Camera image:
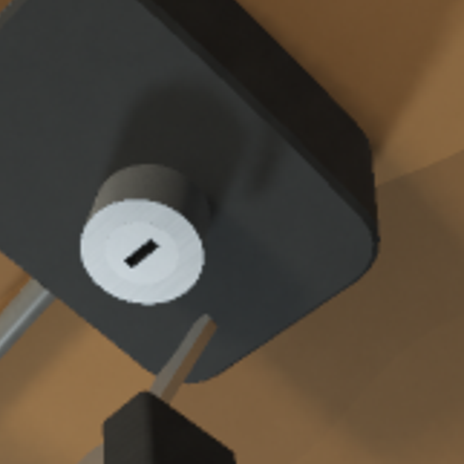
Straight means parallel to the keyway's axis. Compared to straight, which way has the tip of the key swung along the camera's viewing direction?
Toward the camera

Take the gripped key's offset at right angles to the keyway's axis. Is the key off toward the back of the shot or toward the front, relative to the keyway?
Toward the back

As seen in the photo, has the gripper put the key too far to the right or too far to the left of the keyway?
It has put it too far to the right.

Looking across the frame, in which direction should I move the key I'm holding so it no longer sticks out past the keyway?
To the left.

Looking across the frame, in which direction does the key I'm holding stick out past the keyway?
To the right.

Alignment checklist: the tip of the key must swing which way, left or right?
left

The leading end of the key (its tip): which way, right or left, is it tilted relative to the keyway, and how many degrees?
Right, 15°

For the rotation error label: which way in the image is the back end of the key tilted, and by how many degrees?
Left, 15°
